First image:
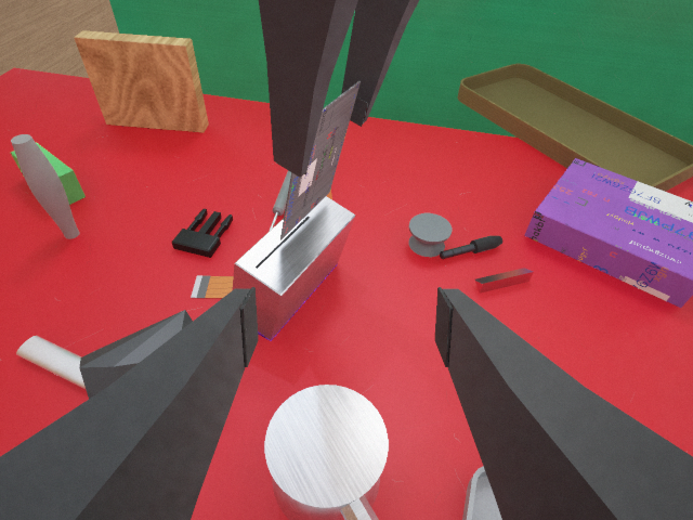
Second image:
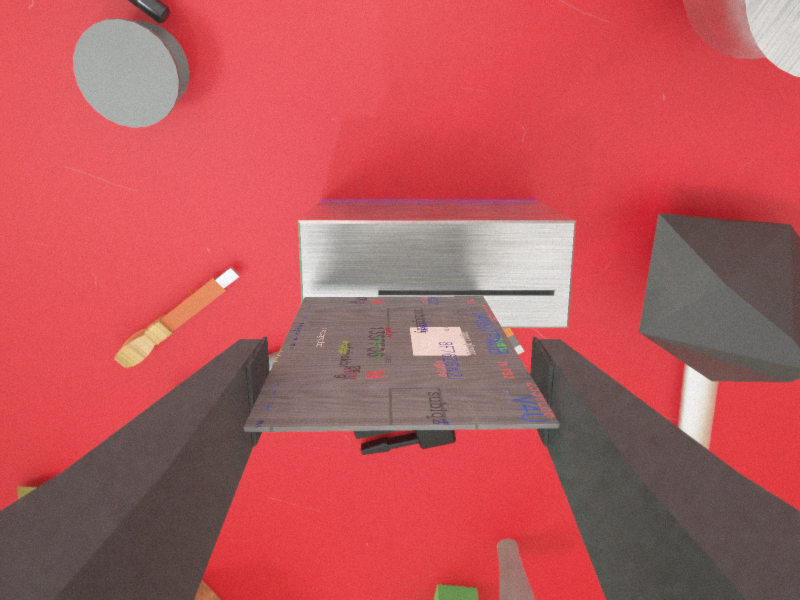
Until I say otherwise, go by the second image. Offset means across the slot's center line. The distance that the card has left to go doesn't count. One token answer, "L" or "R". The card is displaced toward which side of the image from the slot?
L
